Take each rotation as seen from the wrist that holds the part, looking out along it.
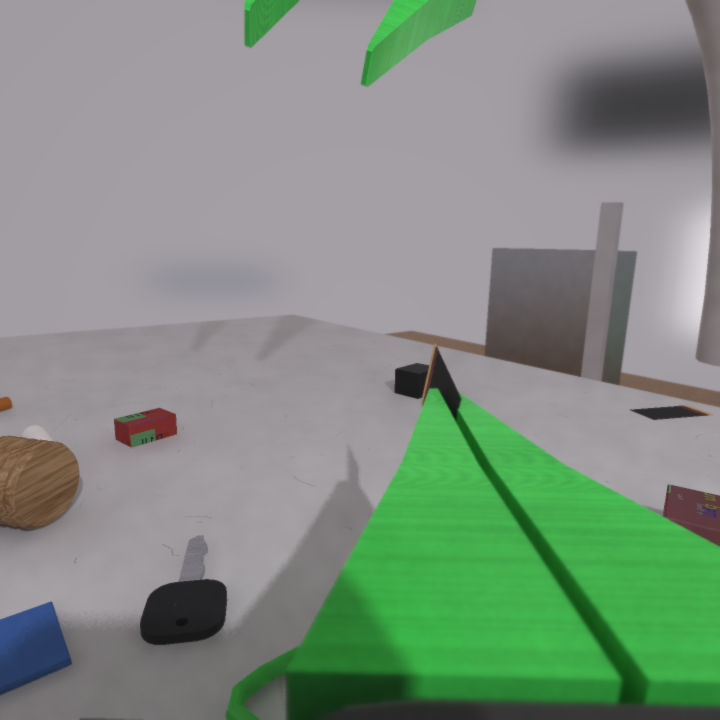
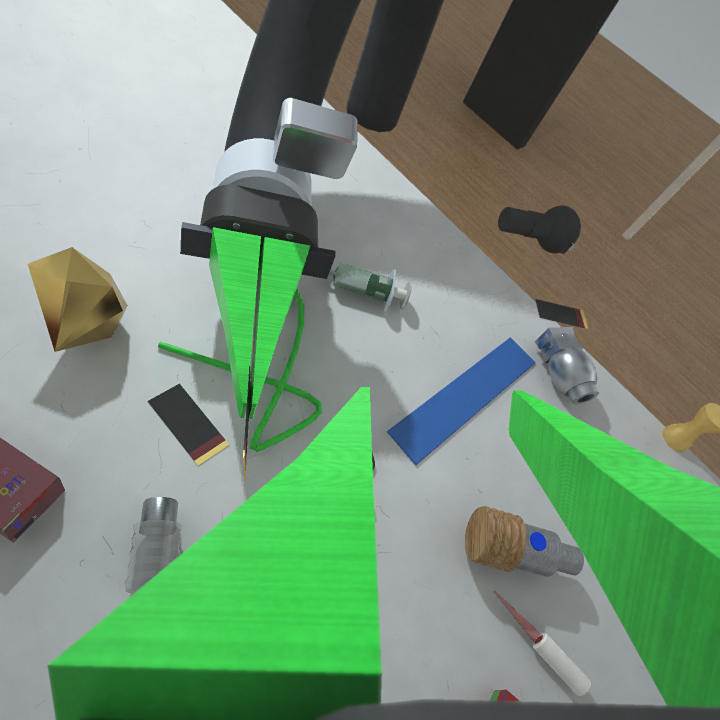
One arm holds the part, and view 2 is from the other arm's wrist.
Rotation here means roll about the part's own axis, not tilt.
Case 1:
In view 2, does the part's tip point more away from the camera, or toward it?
toward

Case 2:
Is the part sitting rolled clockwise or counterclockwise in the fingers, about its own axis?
clockwise
